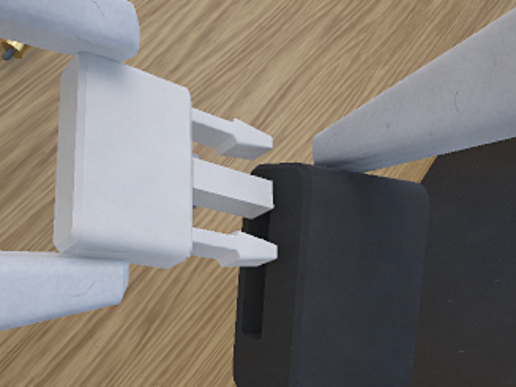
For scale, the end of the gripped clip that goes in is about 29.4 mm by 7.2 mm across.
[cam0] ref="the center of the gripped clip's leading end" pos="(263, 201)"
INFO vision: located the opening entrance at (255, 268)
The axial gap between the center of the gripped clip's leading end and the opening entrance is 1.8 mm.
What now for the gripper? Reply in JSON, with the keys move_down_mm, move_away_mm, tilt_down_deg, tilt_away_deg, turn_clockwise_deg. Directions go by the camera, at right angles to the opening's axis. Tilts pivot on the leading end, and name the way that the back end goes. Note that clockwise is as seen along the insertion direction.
{"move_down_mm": 14.3, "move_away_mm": 4.4, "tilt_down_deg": 7, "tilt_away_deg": 2, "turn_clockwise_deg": 20}
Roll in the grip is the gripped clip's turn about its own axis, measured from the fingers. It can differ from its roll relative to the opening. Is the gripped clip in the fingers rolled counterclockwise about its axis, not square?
yes
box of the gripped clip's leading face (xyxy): [251, 135, 277, 266]
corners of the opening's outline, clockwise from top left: (250, 198), (271, 198), (260, 341), (241, 333)
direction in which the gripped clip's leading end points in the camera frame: [0.73, 0.11, 0.67]
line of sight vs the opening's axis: 57°
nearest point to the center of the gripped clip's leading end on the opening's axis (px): (248, 268)
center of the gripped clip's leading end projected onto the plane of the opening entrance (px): (270, 201)
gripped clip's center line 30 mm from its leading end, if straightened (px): (119, 185)
